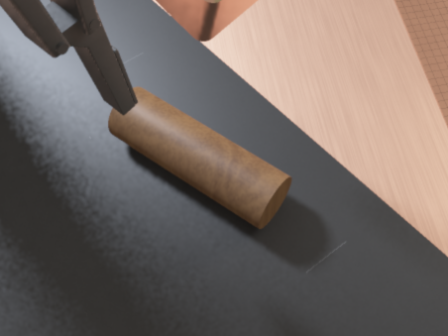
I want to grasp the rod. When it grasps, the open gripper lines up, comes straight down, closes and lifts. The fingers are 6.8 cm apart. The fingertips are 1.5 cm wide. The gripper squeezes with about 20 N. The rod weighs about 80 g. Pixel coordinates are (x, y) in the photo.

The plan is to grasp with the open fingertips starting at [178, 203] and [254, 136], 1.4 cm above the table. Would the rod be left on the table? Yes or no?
No
